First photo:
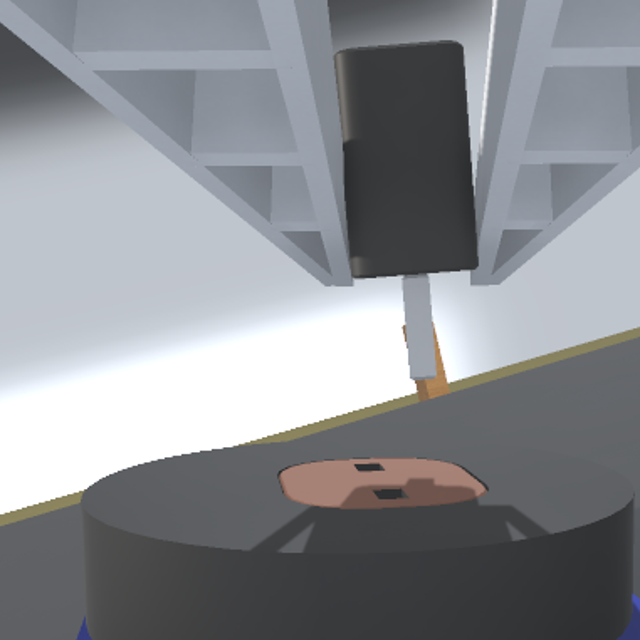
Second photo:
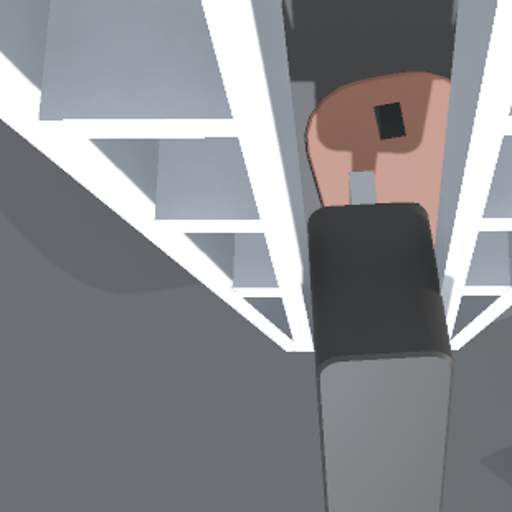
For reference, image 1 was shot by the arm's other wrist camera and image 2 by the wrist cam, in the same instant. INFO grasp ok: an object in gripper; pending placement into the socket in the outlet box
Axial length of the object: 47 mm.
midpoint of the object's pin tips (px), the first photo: [422, 370]
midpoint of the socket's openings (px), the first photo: [379, 479]
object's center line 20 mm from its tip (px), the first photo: [412, 246]
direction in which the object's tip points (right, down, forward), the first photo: [0.08, 0.99, 0.11]
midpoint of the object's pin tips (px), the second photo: [361, 237]
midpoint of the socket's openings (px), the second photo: [400, 172]
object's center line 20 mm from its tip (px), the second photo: [370, 318]
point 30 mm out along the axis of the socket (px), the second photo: [404, 283]
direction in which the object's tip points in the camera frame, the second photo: [-0.07, -0.78, 0.62]
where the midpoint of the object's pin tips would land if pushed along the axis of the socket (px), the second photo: [362, 174]
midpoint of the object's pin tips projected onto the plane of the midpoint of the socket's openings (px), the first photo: [422, 479]
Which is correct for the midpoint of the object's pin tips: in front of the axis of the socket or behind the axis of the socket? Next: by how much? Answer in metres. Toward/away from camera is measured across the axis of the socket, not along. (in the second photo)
0.000 m
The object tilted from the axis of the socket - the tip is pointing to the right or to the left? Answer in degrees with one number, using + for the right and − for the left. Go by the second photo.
-4
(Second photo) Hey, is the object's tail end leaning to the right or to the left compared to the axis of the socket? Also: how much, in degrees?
4° right
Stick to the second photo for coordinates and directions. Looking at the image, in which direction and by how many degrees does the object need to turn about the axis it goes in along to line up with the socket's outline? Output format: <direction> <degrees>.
counterclockwise 11
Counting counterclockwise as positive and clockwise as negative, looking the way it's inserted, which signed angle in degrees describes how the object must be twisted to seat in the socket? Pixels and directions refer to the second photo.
11°
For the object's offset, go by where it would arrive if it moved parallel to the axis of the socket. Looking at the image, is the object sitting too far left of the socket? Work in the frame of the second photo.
Yes
